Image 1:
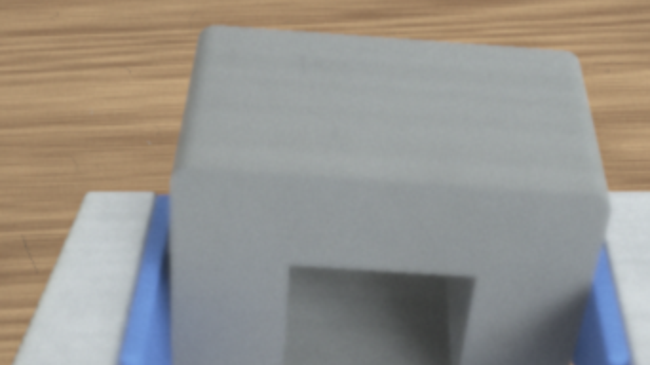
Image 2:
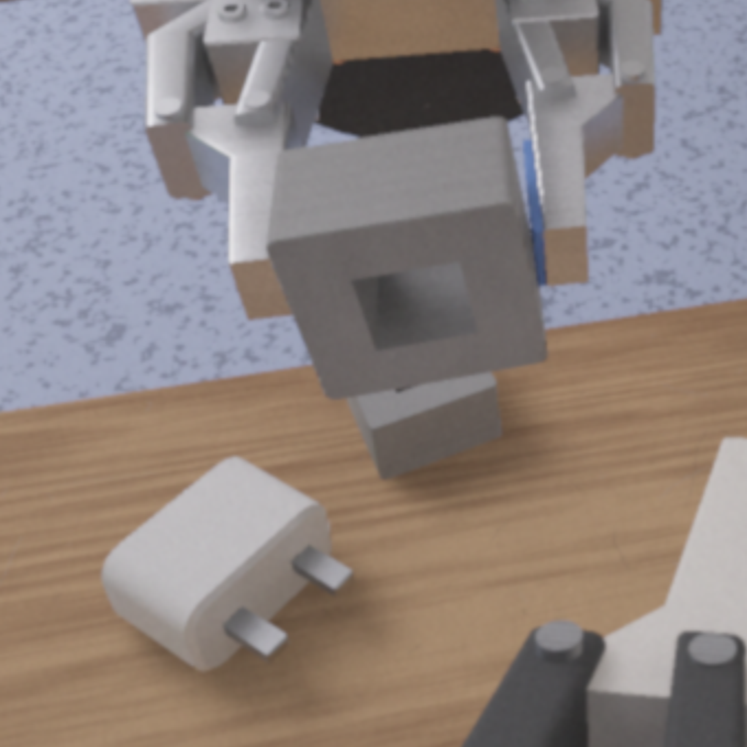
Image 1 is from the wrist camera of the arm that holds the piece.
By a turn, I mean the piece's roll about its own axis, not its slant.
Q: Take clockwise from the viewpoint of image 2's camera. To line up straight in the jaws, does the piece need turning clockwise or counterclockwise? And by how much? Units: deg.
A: 5° clockwise

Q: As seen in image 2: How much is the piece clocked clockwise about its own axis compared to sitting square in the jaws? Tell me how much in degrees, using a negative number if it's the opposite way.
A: -5

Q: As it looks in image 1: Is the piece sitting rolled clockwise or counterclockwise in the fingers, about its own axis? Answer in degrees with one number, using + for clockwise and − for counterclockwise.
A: 5

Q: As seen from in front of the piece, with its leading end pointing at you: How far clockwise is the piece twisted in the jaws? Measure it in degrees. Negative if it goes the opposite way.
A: -5
